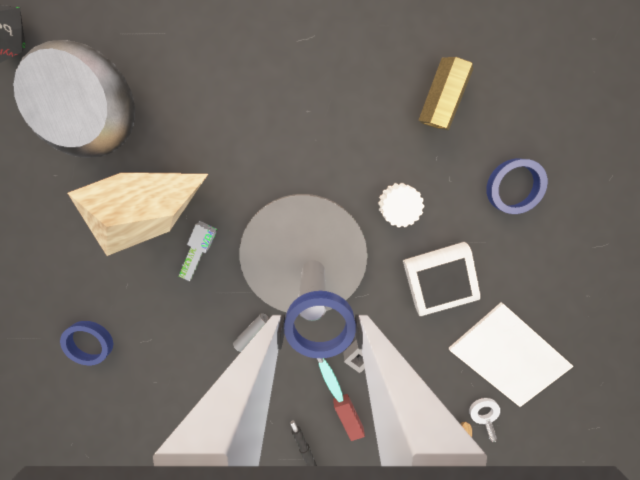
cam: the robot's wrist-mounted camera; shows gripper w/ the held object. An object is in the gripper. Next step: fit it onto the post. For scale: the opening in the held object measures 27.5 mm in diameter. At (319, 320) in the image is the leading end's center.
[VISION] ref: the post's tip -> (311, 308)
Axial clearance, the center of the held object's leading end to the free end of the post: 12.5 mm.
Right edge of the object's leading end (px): (354, 321)
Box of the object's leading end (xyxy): [285, 290, 353, 348]
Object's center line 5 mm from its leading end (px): (319, 326)
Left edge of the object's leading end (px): (285, 319)
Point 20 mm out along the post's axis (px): (310, 329)
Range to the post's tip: 18.6 cm
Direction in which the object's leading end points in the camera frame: [-0.01, -0.35, 0.94]
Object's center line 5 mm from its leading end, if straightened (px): (319, 325)
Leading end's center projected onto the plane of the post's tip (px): (319, 308)
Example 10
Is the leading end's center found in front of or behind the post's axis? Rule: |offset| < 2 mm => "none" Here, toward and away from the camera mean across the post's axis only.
none
